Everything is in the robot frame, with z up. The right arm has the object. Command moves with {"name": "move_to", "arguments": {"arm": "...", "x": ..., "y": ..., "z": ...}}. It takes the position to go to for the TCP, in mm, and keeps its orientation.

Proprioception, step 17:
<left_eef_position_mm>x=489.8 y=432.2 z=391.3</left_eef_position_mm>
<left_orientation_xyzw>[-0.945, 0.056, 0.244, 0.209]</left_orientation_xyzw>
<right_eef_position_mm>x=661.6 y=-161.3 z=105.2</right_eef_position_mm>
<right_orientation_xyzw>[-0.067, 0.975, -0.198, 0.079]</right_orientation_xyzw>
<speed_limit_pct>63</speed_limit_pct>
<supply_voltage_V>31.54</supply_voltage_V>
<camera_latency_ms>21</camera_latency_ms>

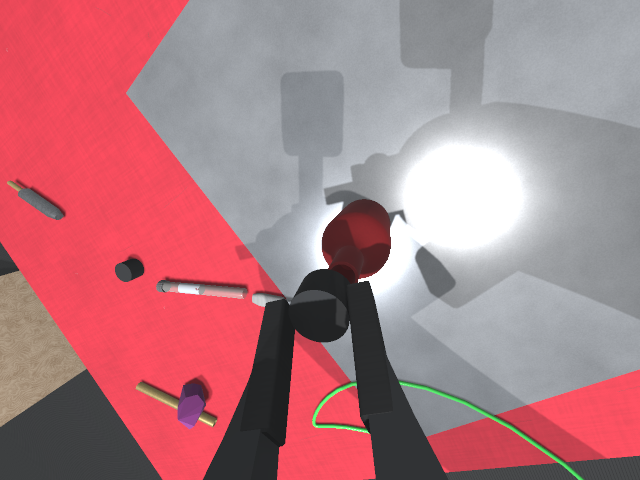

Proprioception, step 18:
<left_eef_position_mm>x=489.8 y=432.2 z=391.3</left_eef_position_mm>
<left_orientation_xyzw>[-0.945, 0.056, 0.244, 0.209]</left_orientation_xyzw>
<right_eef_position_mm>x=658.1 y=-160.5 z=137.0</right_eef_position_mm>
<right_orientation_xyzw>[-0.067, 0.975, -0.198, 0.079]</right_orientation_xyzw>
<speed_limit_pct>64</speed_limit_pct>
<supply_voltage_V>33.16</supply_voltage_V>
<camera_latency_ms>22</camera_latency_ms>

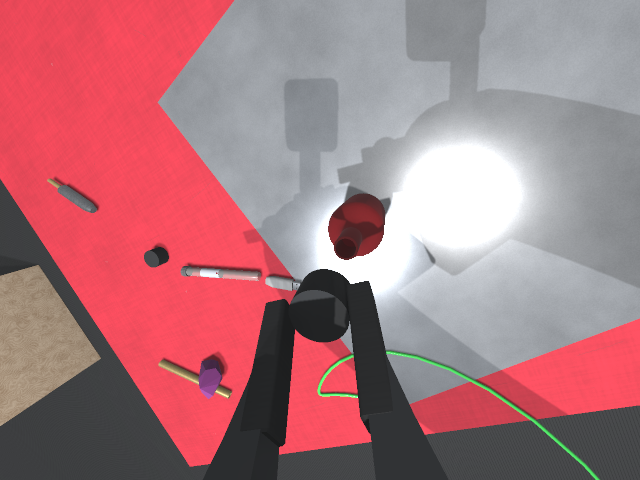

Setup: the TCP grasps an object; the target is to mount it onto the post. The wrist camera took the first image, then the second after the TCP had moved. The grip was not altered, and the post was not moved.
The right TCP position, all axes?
x=658.1 y=-160.5 z=137.0
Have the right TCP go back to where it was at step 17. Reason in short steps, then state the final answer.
Now at x=658.1 y=-160.5 z=137.0
Move by x=3.5 y=-0.8 z=-31.8
x: 658.1 + 3.5 = 661.6
y: -160.5 - 0.8 = -161.3
z: 137.0 - 31.8 = 105.2
Final answer: {"name": "move_to", "arguments": {"arm": "right", "x": 661.6, "y": -161.3, "z": 105.2}}
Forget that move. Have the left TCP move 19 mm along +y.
{"name": "move_to", "arguments": {"arm": "left", "x": 489.8, "y": 451.2, "z": 391.3}}
